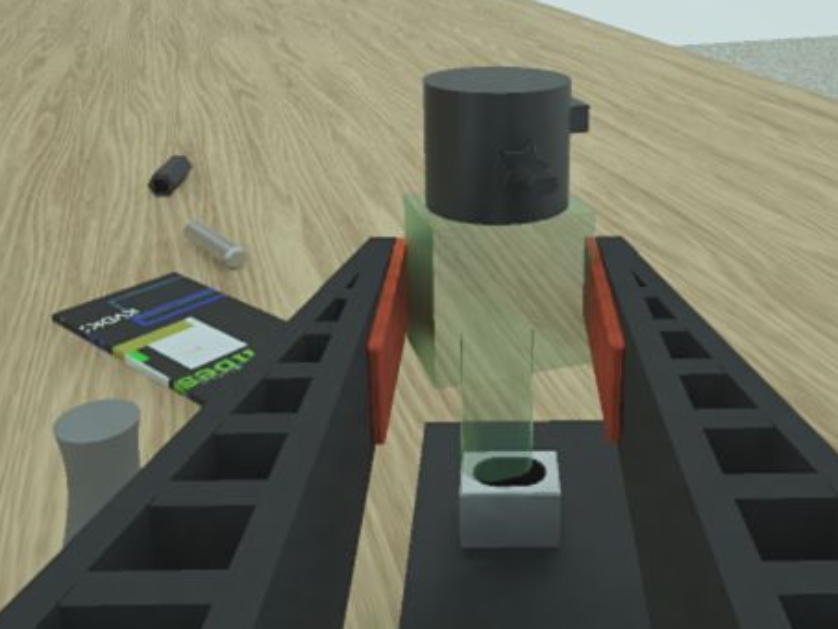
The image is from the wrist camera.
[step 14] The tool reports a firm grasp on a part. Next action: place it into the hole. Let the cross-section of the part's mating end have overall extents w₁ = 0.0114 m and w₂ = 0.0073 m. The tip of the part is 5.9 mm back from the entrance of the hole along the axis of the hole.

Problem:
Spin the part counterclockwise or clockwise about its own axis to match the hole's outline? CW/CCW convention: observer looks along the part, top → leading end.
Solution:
clockwise
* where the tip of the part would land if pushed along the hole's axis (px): (497, 499)
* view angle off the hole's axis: 55°
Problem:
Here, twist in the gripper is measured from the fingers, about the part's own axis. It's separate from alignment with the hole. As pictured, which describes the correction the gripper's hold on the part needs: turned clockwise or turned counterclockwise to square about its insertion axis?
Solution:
It needs to be turned clockwise.
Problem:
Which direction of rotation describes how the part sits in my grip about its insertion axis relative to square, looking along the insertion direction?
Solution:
Counterclockwise
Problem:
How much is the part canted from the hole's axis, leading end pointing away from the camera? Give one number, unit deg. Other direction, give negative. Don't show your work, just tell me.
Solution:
-2
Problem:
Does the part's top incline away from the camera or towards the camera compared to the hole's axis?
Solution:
away
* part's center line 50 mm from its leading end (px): (497, 165)
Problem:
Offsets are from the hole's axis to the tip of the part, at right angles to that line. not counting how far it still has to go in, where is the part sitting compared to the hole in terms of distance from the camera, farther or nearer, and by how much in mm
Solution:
nearer, 7 mm
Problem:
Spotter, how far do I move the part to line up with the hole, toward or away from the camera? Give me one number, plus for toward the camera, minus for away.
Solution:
-7 mm
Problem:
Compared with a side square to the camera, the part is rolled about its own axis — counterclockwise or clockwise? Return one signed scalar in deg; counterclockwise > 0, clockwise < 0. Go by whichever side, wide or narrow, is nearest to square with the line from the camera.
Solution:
19
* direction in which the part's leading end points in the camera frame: [-0.01, 0.97, 0.26]
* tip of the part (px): (497, 467)
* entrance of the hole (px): (509, 471)
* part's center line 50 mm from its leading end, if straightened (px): (496, 168)
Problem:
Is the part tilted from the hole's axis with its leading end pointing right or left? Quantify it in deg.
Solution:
0°
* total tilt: 2°
